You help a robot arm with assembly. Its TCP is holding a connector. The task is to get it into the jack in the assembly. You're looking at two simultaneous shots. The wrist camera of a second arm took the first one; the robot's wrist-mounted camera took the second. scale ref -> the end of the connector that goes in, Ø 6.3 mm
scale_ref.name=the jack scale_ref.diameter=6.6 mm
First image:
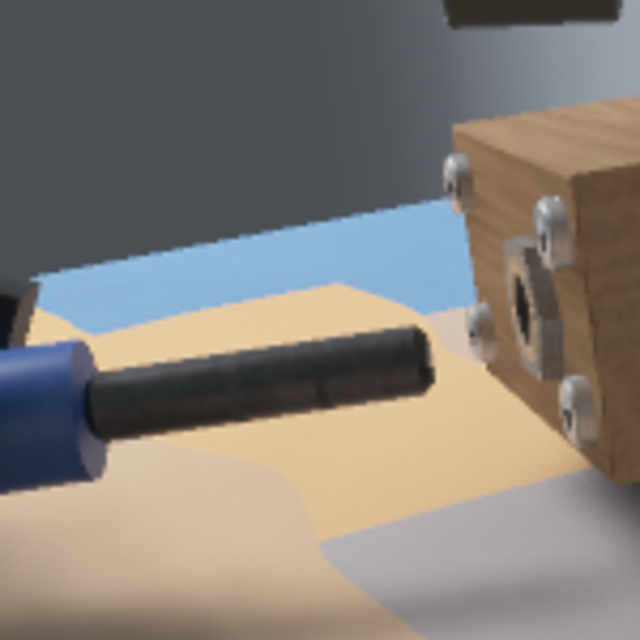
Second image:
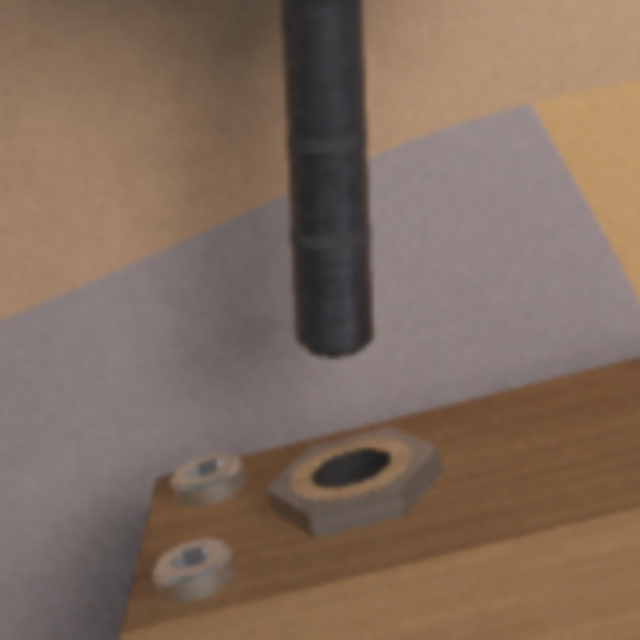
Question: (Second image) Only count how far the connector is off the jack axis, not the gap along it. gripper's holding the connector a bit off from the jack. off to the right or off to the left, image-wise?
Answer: to the right
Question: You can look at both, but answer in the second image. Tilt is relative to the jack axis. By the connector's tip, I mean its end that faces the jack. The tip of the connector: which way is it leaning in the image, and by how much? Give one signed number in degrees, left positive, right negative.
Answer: 13°
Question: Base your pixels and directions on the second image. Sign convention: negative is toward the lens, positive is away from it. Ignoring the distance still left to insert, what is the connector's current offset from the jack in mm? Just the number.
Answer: 2.9
